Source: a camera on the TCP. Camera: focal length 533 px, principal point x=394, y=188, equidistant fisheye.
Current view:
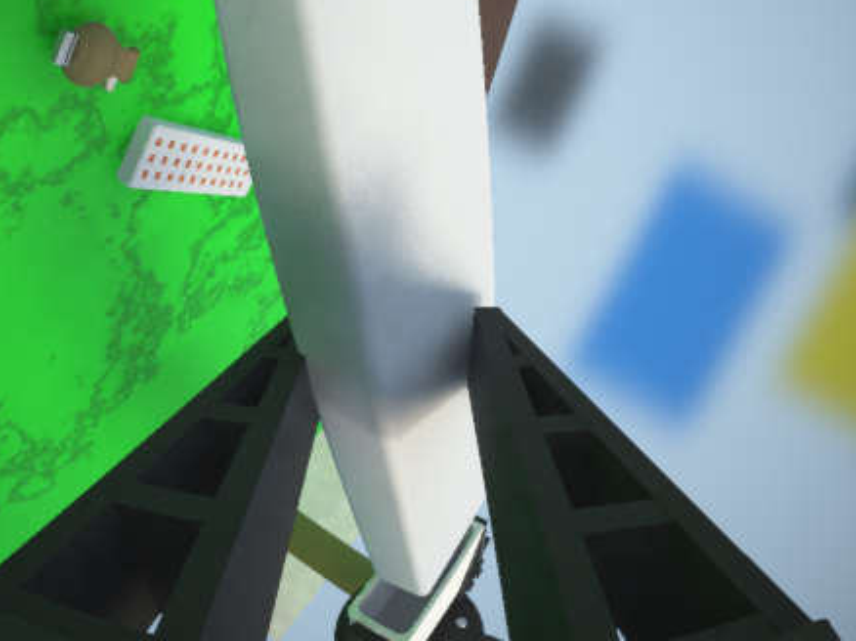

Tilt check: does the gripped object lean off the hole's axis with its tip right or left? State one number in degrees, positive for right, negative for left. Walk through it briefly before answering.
Tip at x=438, y=526
50 mm back along its center line: x=423, y=407
If it were straight, that would be at x=459, y=423
The difference has a component of 38.8 px left
At about 5.14 px/mm, that's 38.8 / 5.14 = 7.5 mm
Its back end leans asin(7.5 / 50) = 9° that way, so its tip points right
So: 9
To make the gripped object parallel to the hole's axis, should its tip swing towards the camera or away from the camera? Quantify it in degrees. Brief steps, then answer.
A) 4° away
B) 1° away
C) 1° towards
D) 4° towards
Tip at x=438, y=526
50 mm back along its center line: x=423, y=407
If it were straight, that would be at x=459, y=423
The difference has a component of 12.6 px away from the camera
At about 4.08 px/mm, that's 12.6 / 4.08 = 3.1 mm
Its back end leans asin(3.1 / 50) = 4° that way, so its tip points towards the camera
So: A
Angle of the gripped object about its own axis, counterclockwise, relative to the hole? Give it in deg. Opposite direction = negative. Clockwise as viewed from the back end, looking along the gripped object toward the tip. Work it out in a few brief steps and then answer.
Across its tip, its midline runs from x=418, y=518 to x=459, y=534
Matched to the hole, that would run from x=418, y=517 to x=459, y=535
So it's rolled about 2° counterclockwise
So: 2
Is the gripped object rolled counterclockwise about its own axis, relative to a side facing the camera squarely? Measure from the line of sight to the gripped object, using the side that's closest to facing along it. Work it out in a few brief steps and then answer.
Across its tip, its midline runs from x=418, y=518 to x=459, y=534
Square to the camera, that would run from x=415, y=529 to x=462, y=523
So it's rolled about 34° clockwise
So: no
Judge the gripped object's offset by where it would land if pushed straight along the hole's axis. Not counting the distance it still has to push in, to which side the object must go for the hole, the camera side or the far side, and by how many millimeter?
To the camera side, 3.5 mm.
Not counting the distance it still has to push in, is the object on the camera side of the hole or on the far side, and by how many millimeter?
On the far side, 3.5 mm.
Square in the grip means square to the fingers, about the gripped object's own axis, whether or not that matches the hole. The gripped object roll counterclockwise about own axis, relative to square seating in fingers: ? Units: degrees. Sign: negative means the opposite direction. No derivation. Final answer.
-29
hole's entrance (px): x=419, y=568
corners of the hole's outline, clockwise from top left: x=431, y=504, x=477, y=527, x=404, y=637, x=354, y=609
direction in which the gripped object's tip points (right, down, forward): [0.12, 0.90, 0.42]
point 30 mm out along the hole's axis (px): x=425, y=532
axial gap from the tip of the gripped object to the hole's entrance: 27.3 mm
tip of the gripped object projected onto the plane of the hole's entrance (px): x=431, y=560
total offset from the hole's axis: 4.8 mm
